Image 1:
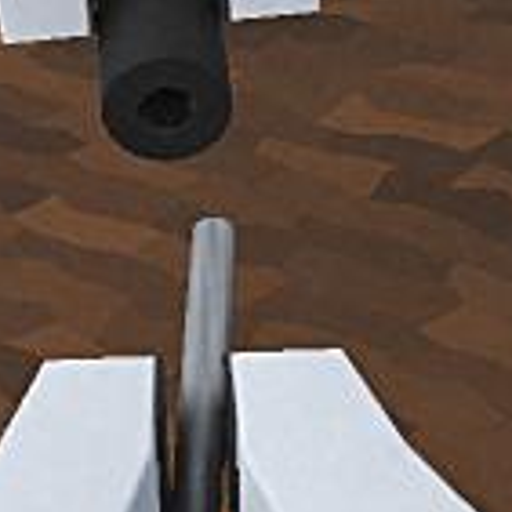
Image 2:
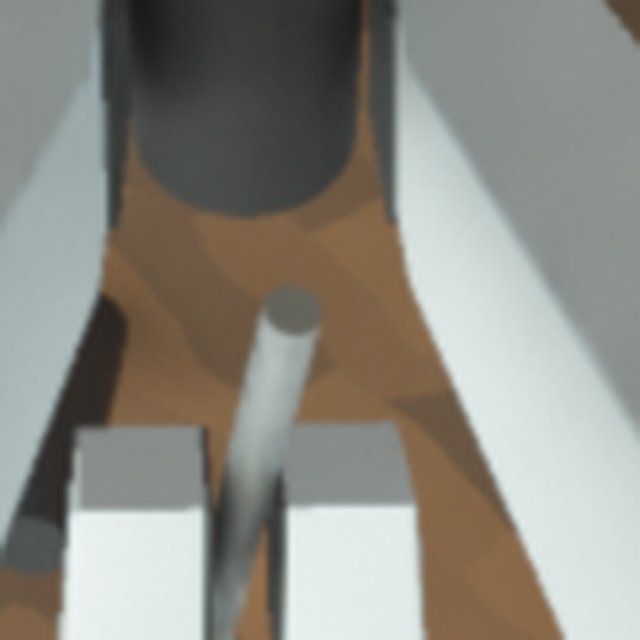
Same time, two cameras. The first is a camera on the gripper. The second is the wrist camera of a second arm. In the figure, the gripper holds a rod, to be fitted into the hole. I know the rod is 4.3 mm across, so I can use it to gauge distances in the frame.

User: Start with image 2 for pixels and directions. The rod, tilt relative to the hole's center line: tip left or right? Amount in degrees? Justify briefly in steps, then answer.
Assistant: Tip at (292, 310)
30 mm back along its center line: (240, 513)
If it were straight, that would be at (284, 515)
The difference has a component of 43.9 px left
At about 12.36 px/mm, that's 43.9 / 12.36 = 3.6 mm
Its rear end leans asin(3.6 / 30) = 7° that way, so its tip points right
Answer: right, 7°

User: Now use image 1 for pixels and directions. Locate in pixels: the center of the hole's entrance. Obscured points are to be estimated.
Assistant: (167, 110)

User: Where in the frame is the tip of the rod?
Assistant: (214, 233)

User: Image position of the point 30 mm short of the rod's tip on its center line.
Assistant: (198, 467)

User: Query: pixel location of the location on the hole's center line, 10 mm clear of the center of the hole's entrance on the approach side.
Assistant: (172, 166)

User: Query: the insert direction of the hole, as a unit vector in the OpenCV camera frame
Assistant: [-0.04, -0.66, 0.75]

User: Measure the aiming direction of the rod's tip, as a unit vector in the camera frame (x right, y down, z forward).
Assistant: [0.08, -0.67, 0.74]

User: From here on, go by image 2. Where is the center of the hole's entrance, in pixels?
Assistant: (244, 128)

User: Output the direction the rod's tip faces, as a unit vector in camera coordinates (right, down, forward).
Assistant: [0.11, -0.70, -0.71]

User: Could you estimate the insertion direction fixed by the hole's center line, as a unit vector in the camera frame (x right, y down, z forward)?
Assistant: [0.00, -0.70, -0.71]

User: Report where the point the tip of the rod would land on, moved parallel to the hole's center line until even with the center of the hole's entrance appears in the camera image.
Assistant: (299, 128)

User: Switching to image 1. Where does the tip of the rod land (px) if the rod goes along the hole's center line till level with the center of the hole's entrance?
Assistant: (199, 107)

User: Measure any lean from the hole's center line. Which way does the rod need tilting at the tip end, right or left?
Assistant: Left

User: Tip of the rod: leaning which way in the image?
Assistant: Right
